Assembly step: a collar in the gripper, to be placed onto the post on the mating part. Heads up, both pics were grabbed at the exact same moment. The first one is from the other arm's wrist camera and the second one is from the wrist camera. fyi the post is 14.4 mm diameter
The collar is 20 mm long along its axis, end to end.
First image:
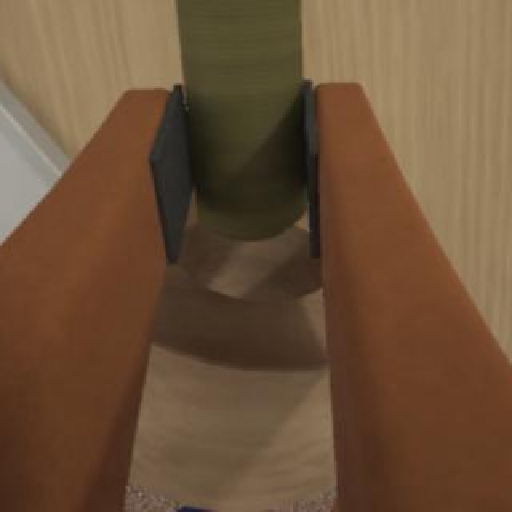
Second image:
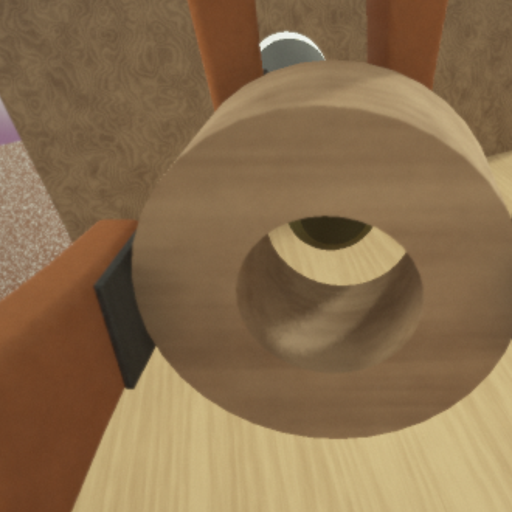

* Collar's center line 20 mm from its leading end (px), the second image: (330, 298)
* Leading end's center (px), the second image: (340, 222)
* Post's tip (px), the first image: (253, 221)
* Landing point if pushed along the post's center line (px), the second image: (336, 209)

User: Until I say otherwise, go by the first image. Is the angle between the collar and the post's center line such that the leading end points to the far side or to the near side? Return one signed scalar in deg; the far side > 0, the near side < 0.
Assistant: -1

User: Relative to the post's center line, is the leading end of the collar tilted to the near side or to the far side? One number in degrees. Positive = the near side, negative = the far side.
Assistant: 1
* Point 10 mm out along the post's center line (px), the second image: (344, 243)
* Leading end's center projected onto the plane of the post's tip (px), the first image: (254, 223)
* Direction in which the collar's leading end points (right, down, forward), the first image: [0.17, -0.92, -0.35]
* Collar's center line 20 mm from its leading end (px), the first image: (237, 370)

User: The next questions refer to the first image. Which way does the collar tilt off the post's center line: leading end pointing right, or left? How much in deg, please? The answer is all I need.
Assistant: Right, 11°

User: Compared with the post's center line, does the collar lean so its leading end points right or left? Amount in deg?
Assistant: Right, 11°
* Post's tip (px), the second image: (334, 213)
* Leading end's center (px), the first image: (256, 252)

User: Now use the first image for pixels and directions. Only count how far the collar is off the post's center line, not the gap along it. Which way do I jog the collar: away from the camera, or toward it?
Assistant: away

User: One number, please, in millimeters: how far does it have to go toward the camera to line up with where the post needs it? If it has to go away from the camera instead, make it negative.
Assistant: -0.6 mm

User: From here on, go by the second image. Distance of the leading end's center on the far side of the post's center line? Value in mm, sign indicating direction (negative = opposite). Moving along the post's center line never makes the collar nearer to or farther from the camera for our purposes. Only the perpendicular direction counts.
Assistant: -0.5

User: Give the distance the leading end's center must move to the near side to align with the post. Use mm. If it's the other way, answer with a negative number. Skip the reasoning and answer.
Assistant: -0.5
